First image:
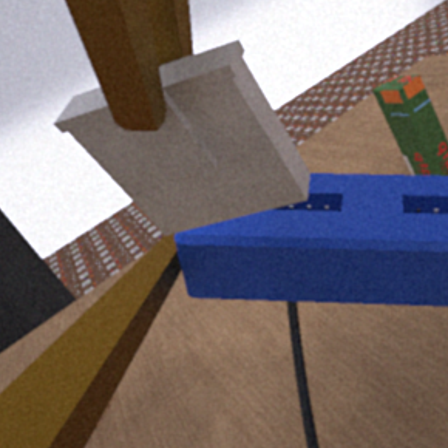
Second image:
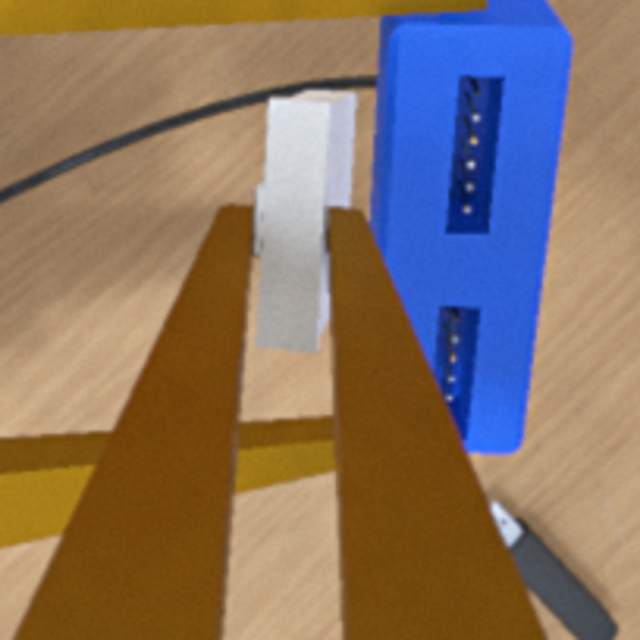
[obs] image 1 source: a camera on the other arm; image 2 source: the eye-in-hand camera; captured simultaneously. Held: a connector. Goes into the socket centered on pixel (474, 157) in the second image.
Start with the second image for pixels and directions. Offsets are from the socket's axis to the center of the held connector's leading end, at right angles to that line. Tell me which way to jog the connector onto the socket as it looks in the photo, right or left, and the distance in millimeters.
Right, 23 millimeters
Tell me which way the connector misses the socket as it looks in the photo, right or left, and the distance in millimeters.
Left, 23 millimeters
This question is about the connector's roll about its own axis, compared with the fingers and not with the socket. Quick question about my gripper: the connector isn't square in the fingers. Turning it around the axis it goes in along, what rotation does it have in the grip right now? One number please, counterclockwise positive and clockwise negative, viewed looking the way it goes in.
-2°
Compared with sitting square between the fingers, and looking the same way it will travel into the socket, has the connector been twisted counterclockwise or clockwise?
clockwise
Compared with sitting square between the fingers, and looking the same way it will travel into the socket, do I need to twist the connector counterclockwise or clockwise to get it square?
counterclockwise
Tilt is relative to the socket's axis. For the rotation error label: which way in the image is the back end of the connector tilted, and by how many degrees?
Left, 6°
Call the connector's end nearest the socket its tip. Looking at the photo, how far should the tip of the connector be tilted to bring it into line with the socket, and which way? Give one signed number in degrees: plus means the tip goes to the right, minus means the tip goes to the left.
-6°
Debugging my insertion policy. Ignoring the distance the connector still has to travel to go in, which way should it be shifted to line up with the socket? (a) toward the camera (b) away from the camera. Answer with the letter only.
b
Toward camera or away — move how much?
8 mm away from the camera.
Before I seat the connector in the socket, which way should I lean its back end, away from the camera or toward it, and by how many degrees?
Away from the camera, by 22 degrees.
